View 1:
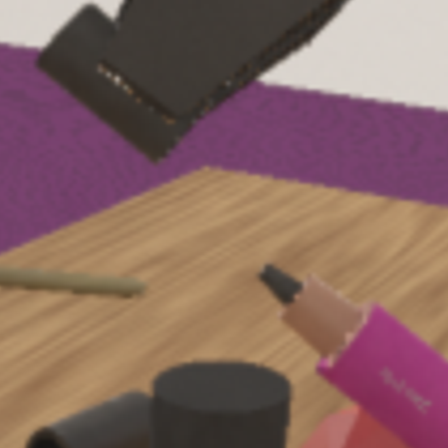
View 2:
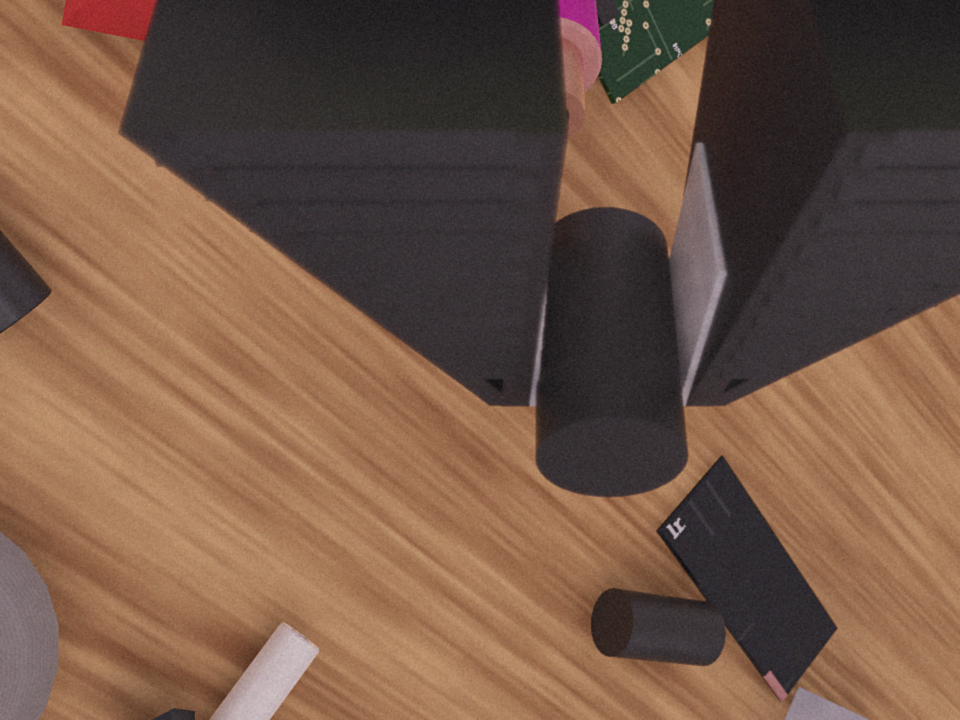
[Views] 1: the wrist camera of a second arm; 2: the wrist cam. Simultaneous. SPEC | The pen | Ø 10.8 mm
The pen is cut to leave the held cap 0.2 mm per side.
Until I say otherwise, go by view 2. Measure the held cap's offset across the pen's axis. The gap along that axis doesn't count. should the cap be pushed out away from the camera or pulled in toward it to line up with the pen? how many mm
pushed out away from the camera, 8.6 mm

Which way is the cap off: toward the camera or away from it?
Toward the camera, 8.6 mm.

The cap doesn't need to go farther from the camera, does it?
Yes, it does.

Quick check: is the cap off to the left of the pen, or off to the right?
It's off to the right.

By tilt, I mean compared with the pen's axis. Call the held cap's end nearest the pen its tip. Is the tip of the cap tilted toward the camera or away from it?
away

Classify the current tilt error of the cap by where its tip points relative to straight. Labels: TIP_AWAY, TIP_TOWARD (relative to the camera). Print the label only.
TIP_AWAY

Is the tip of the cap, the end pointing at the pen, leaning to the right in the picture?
Yes

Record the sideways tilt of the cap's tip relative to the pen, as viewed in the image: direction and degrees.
Right, 2°
